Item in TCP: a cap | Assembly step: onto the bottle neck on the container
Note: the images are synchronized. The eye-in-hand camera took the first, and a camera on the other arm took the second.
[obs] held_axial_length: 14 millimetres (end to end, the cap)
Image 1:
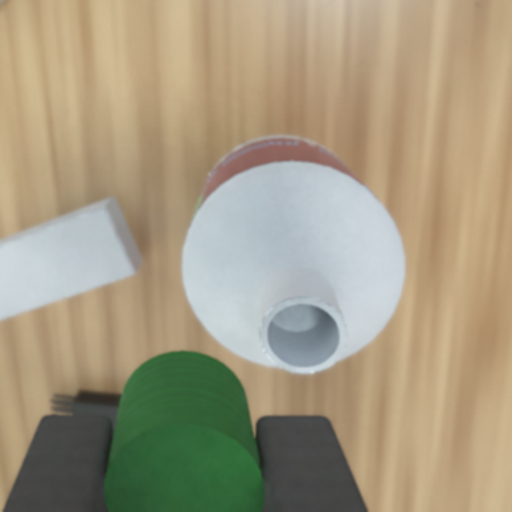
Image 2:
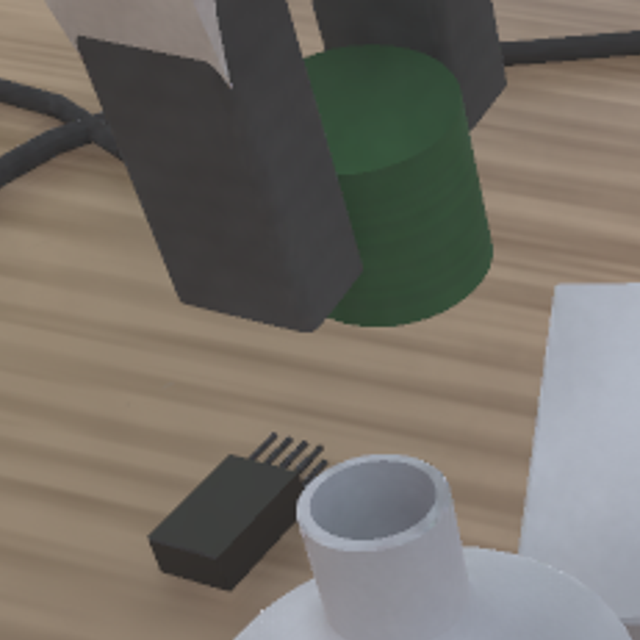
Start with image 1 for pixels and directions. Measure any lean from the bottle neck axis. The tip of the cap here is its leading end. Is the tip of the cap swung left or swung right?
It's swung left.
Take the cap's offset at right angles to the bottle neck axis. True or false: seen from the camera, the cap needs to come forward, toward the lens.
True
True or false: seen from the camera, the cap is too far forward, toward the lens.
False
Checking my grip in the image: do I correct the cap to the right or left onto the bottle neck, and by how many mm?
Right, 16.4 mm
